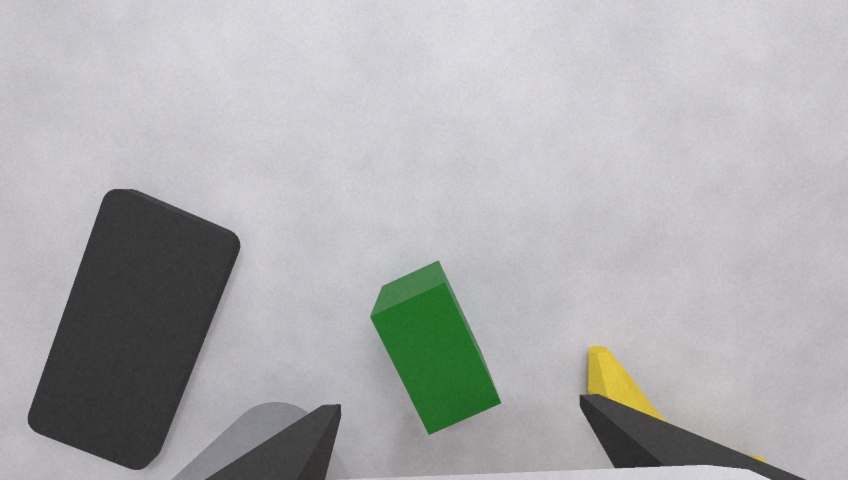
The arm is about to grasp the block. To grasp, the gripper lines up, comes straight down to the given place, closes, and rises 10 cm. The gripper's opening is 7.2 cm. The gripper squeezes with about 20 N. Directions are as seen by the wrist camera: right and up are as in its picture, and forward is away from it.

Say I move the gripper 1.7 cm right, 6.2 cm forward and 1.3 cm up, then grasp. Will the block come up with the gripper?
No

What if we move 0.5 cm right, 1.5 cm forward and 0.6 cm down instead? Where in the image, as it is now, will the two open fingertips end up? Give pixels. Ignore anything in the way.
(364, 407) and (575, 399)

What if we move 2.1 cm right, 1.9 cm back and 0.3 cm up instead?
(409, 430) and (695, 418)

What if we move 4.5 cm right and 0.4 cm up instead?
(489, 396) and (727, 387)

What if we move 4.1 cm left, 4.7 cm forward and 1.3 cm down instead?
(266, 391) and (437, 384)

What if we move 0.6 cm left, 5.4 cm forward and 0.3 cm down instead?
(354, 362) and (517, 356)

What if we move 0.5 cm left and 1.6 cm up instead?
(325, 354) and (564, 345)

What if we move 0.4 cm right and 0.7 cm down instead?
(355, 432) and (594, 423)
